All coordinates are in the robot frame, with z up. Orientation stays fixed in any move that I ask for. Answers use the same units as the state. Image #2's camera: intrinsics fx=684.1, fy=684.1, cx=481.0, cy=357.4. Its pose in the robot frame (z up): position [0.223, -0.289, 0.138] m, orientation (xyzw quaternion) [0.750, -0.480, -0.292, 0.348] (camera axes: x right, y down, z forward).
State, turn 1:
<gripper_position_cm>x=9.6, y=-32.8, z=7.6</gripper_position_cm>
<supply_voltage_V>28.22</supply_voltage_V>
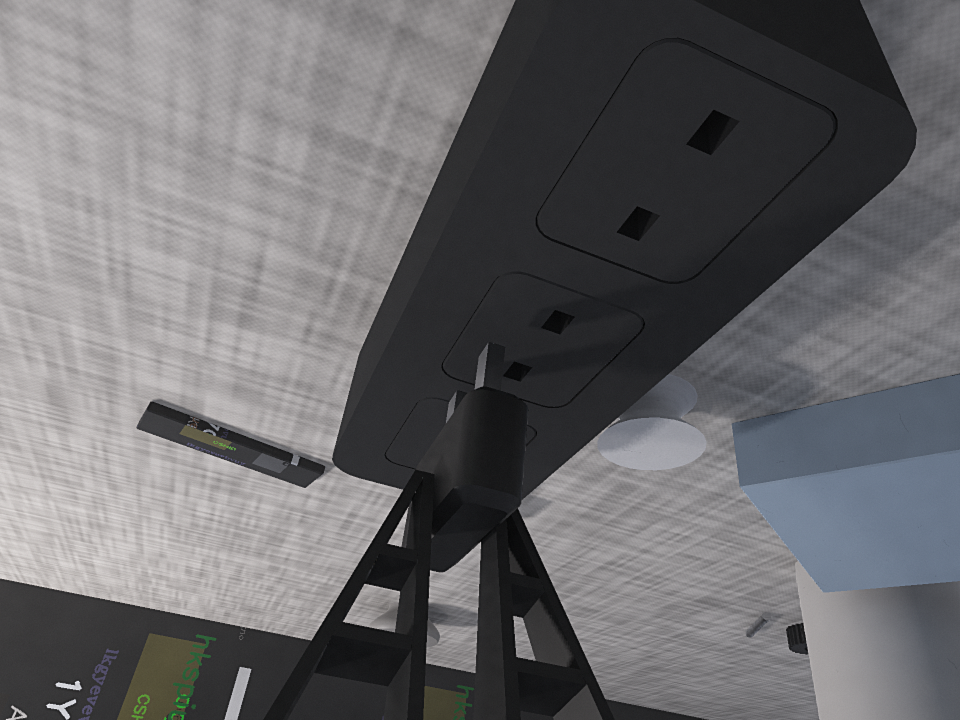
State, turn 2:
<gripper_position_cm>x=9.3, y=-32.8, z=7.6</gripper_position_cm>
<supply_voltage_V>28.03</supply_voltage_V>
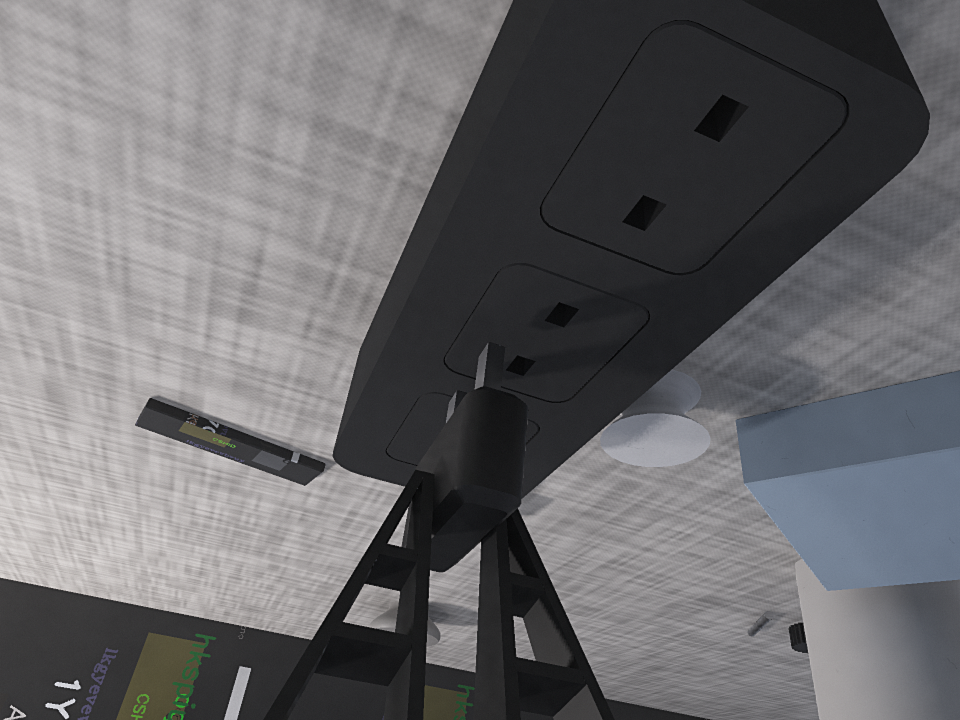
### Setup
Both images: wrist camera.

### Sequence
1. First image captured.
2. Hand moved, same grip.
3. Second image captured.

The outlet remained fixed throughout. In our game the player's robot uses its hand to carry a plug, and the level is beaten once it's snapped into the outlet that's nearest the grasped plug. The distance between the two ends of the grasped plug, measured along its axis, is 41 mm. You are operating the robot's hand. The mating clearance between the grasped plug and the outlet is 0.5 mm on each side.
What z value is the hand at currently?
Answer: 7.6
